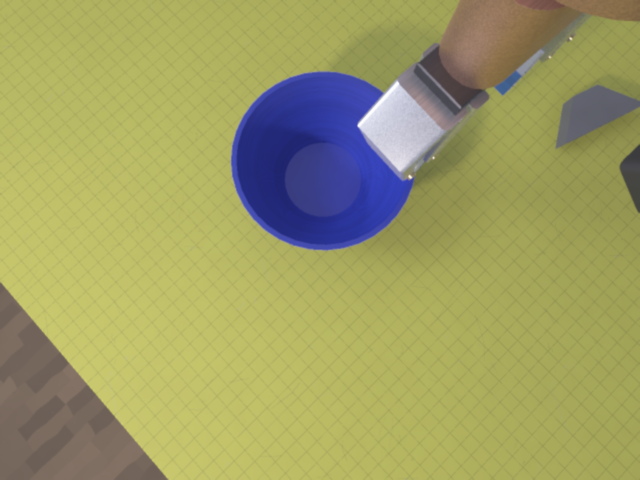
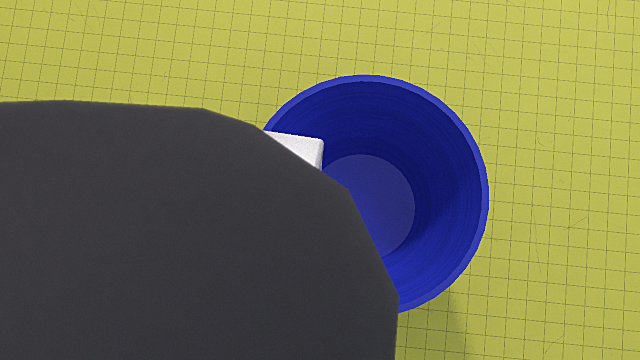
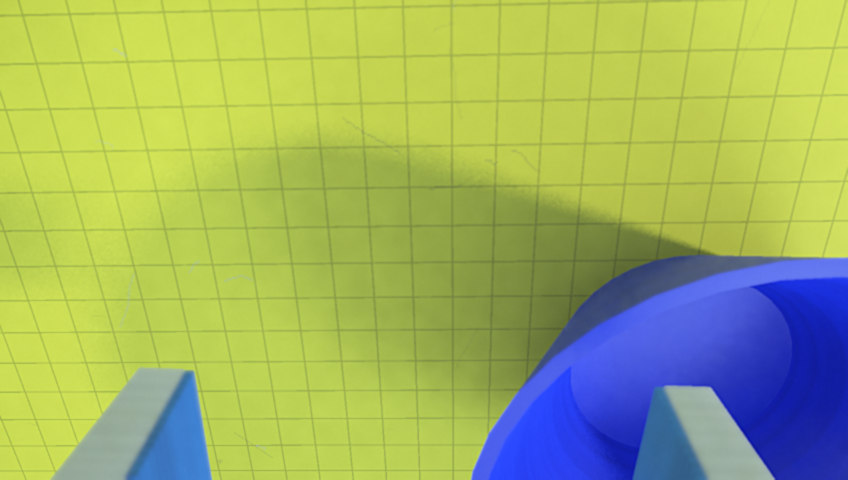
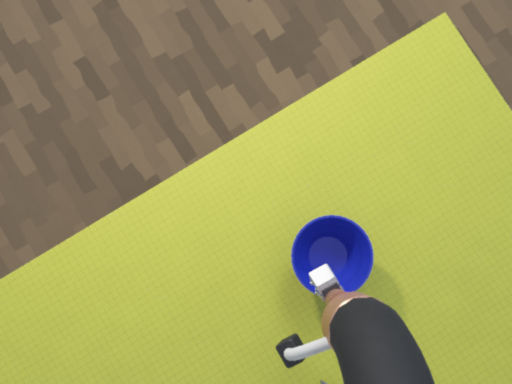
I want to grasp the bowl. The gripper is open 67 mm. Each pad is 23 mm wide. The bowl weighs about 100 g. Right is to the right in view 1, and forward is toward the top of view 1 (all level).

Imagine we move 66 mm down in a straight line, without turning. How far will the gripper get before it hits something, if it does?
About 18 mm
